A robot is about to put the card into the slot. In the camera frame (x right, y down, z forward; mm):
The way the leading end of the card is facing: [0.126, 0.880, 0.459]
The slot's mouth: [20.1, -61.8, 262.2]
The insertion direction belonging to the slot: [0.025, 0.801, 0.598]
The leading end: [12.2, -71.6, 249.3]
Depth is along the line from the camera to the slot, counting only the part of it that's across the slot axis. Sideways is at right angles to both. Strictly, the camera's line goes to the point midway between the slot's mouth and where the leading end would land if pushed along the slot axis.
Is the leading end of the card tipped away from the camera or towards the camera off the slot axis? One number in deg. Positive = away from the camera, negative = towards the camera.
-9
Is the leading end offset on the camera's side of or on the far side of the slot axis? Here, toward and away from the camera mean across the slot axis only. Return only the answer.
Camera's side
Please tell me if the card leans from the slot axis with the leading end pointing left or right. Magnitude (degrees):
6° right
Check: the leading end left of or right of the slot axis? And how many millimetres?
7.2 mm left
